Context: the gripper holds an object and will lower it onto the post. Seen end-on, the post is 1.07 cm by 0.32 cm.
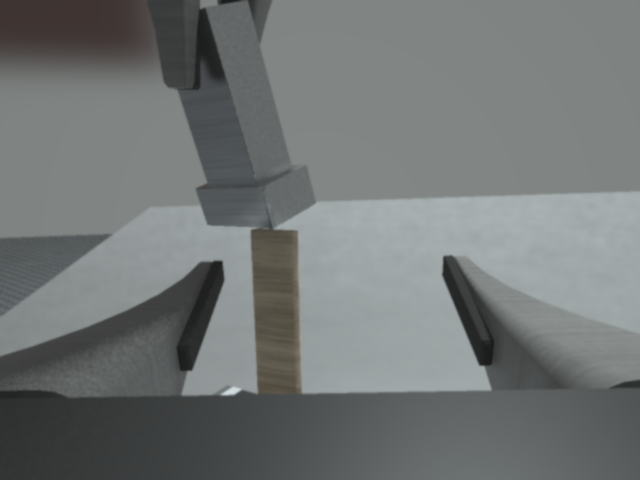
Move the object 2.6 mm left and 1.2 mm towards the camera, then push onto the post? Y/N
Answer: No. That move goes the wrong way. Tilt the object's rear end 13.5 deg right and 7.0 deg away from the camera, pivoting on its leading end. Roll it 20.5 deg counterclockwise, as seen from its rear end. Shift the object 2.6 mm right and 1.2 mm towards the camera. Then push it straight on.
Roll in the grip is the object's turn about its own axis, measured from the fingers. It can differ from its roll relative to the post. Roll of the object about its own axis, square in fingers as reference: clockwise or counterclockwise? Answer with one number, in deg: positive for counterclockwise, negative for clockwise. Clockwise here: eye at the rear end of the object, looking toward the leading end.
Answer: -21.9
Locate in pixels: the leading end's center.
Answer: x=261, y=215
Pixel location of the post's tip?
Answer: x=273, y=230
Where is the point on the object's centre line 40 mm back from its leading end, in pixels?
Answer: x=203, y=20
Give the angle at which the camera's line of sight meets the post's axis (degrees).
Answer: 79.5 deg
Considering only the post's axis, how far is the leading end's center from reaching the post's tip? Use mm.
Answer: 3.2 mm
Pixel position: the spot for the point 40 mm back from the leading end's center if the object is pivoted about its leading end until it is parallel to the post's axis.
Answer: x=253, y=17
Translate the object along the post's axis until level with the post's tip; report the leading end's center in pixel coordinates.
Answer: x=261, y=230
